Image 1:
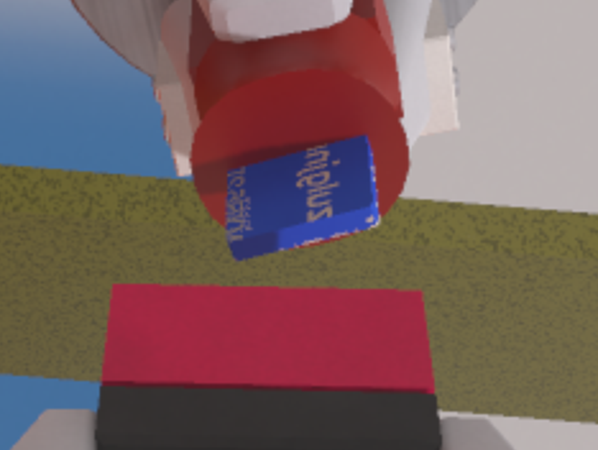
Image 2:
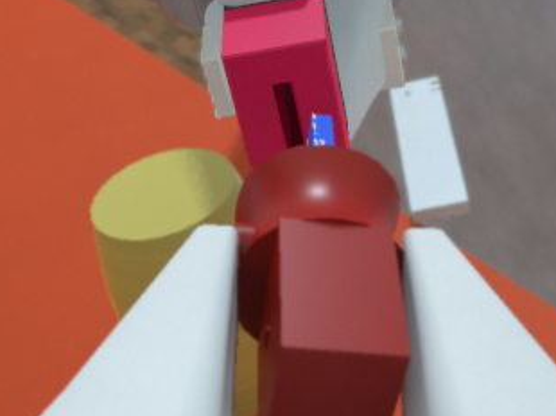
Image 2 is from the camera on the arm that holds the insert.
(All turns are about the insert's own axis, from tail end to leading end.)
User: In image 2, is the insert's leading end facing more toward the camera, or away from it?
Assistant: Away
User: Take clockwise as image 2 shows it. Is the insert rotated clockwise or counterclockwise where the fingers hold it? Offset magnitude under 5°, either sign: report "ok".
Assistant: Clockwise
